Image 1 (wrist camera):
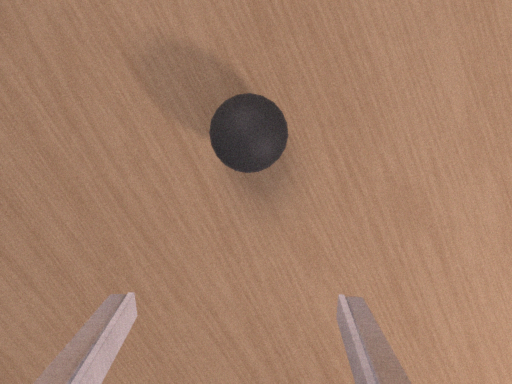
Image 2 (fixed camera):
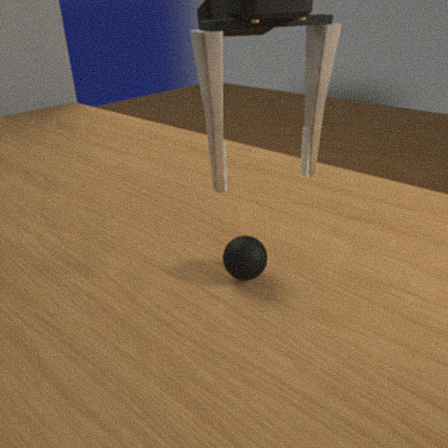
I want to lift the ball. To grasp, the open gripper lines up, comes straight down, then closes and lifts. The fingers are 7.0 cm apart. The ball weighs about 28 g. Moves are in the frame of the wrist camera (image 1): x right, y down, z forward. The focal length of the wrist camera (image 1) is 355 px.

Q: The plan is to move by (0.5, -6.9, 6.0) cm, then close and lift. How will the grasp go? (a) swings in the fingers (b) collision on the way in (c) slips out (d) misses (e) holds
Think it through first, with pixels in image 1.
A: Open fingertips: (185, 135) and (320, 135)
Their height above the table: 4.1 cm
Way in: clear.
The fingers overlap it by 0.3 cm from their tips.
They meet a corner or a slope.
That's too steep for friction to hold.
Answer: c

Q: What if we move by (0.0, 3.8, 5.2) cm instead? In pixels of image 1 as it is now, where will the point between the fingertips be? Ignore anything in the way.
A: (241, 347)

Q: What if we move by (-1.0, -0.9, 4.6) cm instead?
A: (221, 254)

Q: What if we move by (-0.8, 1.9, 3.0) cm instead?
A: (222, 327)

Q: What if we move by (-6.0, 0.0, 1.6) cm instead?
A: (86, 291)
